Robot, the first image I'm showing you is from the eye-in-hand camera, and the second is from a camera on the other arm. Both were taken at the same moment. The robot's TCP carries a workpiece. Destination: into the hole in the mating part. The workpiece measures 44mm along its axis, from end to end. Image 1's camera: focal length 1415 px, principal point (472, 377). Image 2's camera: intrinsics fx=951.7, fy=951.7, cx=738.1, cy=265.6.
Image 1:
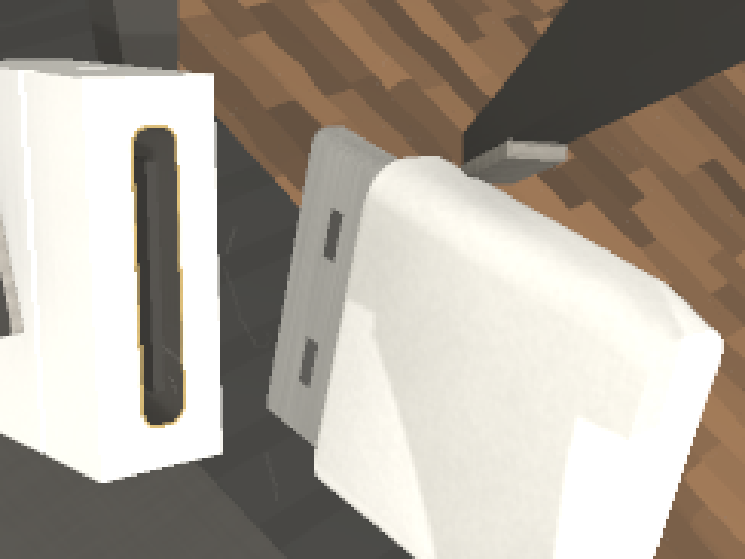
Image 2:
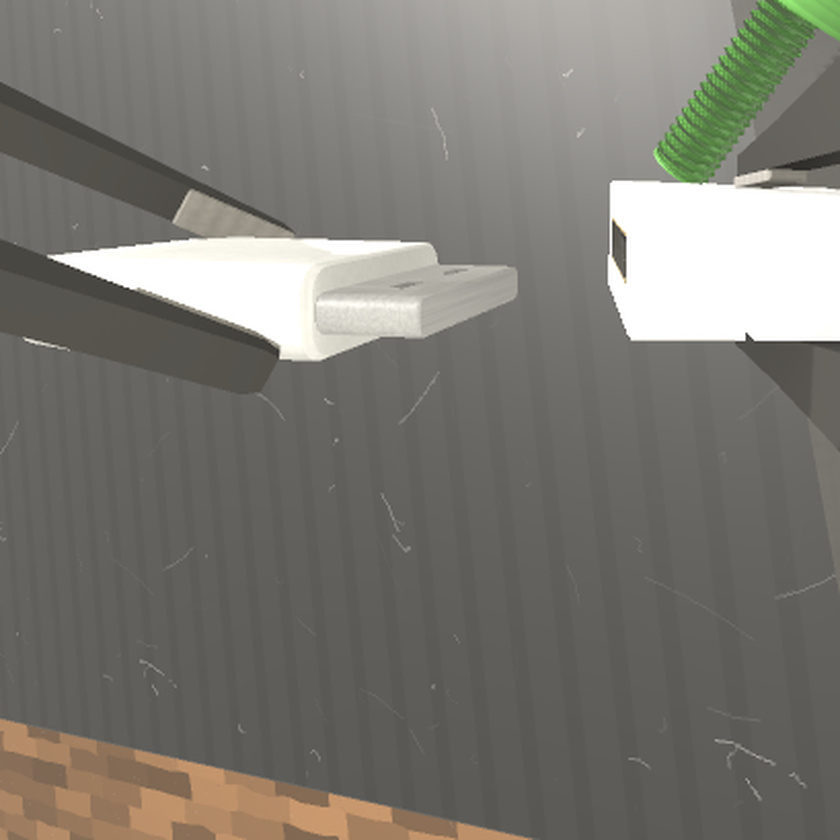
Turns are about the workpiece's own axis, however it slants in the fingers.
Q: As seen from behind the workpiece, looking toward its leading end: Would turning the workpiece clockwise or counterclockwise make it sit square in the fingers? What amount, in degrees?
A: clockwise, 13 degrees
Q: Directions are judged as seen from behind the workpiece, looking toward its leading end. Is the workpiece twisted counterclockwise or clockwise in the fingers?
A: counterclockwise
